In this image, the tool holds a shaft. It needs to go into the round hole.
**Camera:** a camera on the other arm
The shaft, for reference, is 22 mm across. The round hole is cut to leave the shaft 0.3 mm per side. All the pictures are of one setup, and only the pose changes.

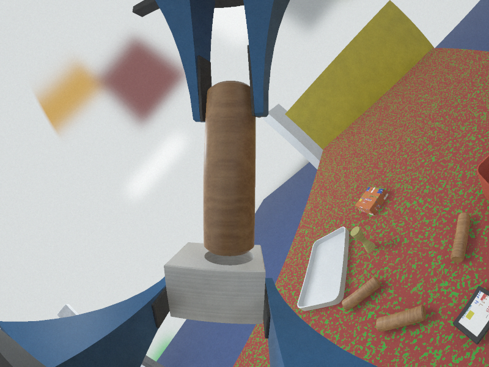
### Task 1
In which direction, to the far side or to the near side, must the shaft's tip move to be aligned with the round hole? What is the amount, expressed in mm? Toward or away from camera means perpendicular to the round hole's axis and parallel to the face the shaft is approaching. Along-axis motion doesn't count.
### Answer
Far side, 2.1 mm
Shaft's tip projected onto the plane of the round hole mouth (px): (229, 257)
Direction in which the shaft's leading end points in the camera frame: [-0.01, 1.00, -0.01]
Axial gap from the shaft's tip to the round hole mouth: 3.9 mm

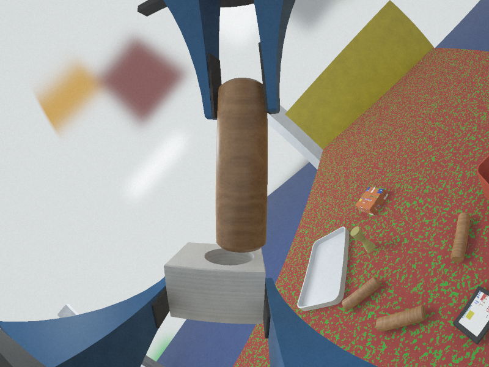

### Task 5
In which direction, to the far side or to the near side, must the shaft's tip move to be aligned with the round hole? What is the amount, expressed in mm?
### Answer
Far side, 1.4 mm
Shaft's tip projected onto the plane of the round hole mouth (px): (241, 256)
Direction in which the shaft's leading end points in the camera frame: [-0.01, 1.00, 0.01]
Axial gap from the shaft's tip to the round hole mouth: 5.4 mm

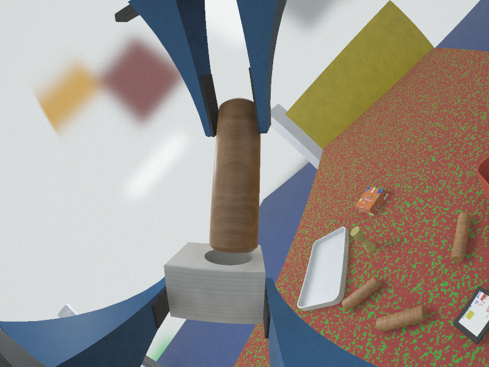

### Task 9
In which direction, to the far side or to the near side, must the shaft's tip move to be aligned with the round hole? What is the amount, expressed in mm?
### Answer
Near side, 0.8 mm
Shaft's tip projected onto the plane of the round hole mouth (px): (233, 255)
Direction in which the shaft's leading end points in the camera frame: [-0.04, 0.98, -0.20]
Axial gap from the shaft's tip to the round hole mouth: 2.6 mm

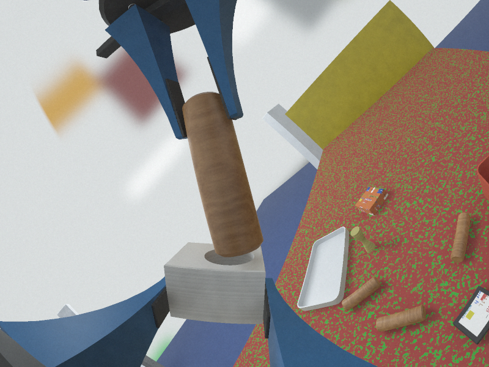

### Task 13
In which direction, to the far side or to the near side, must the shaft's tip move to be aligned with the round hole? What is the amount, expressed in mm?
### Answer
Far side, 1.1 mm
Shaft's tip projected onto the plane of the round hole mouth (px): (240, 256)
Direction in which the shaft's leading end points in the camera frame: [0.25, 0.97, -0.08]
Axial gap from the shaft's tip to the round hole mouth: 3.3 mm

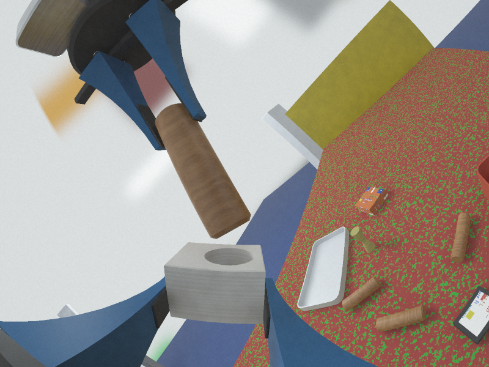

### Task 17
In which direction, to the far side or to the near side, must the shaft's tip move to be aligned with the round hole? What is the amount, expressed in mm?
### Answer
Near side, 5.5 mm
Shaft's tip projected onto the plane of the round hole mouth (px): (232, 251)
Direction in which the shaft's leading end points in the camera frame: [0.50, 0.85, -0.18]
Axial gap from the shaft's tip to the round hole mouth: 10.9 mm

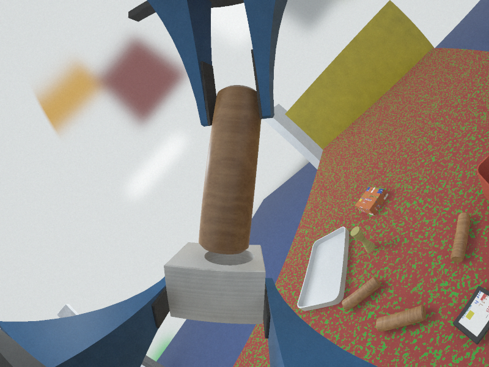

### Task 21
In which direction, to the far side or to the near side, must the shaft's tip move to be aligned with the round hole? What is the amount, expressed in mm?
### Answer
Far side, 2.1 mm
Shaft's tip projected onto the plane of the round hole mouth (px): (223, 257)
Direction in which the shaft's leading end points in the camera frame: [-0.10, 0.99, -0.09]
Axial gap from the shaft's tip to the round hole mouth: 4.2 mm

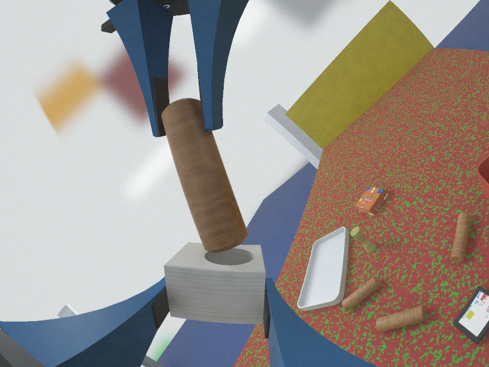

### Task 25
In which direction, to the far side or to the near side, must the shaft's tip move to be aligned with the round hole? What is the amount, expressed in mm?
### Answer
Near side, 5.0 mm
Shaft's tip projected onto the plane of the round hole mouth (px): (227, 252)
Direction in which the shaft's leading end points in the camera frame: [0.34, 0.94, -0.03]
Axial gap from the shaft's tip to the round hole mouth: 3.7 mm

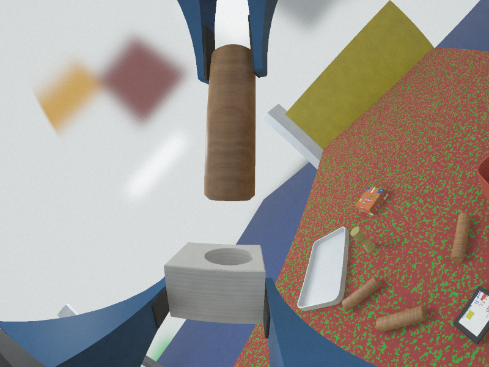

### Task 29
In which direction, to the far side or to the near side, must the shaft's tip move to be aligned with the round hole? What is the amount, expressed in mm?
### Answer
0.0 mm
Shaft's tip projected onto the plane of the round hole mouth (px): (229, 255)
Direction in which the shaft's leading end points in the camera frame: [-0.01, 1.00, -0.01]
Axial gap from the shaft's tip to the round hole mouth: 25.8 mm
